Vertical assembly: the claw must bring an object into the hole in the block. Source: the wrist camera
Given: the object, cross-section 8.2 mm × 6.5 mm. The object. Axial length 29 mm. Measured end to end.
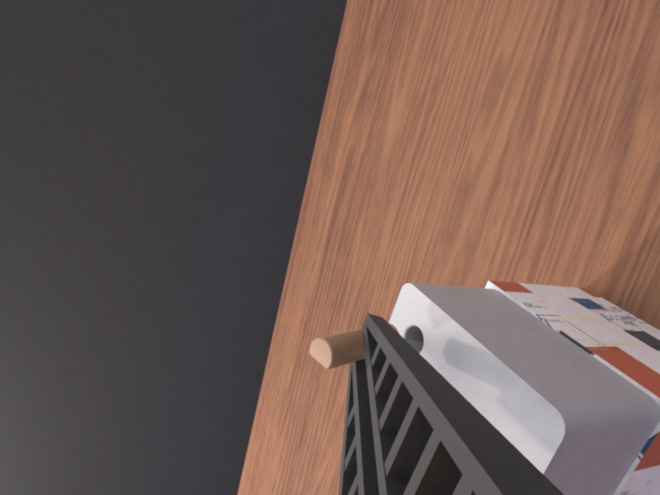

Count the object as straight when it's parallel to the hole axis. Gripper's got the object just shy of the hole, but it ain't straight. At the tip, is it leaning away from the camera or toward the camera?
Away
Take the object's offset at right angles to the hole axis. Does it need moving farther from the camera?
No.
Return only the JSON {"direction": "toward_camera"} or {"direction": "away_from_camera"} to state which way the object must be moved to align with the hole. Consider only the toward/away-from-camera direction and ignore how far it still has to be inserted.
{"direction": "toward_camera"}
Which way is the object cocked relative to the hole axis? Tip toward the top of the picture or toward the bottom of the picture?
Up
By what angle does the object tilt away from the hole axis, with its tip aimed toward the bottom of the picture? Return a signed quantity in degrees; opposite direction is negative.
-9
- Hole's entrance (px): (413, 340)
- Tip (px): (389, 336)
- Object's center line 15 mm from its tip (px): (356, 345)
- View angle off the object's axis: 37 deg
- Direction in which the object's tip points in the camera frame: [0.68, -0.01, 0.73]
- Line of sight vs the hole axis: 51 deg
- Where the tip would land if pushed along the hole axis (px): (410, 336)
